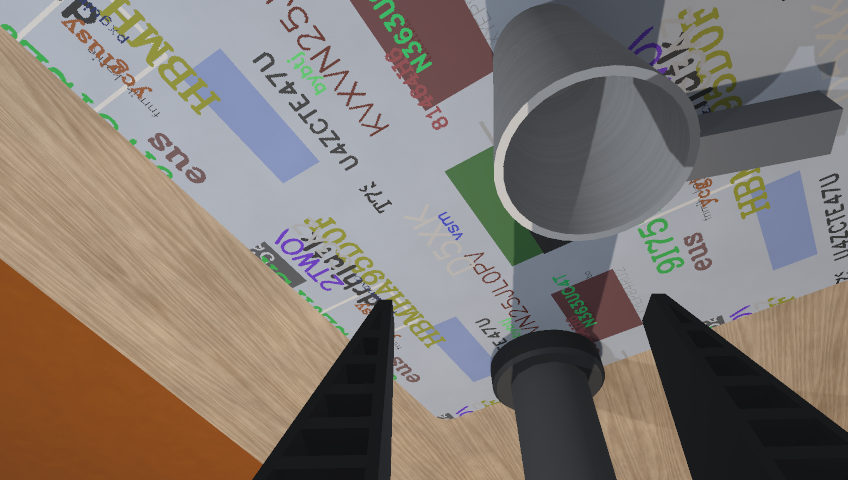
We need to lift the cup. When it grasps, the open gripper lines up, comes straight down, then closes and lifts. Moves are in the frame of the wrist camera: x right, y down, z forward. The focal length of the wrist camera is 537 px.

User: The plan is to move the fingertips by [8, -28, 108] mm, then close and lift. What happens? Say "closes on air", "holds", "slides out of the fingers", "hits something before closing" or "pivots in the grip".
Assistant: hits something before closing

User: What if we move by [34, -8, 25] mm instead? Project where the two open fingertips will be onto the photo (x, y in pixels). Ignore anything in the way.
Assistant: [512, 275] and [725, 270]

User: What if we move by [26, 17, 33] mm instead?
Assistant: [482, 353] and [685, 349]

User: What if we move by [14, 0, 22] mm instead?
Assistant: [445, 302] and [663, 297]

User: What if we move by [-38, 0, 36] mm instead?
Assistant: [281, 297] and [480, 293]

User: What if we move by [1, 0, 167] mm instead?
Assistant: [411, 272] and [524, 270]

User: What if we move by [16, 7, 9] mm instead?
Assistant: [454, 334] and [691, 329]

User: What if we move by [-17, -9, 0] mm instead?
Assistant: [326, 278] and [579, 272]

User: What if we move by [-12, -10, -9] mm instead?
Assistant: [339, 276] and [611, 270]
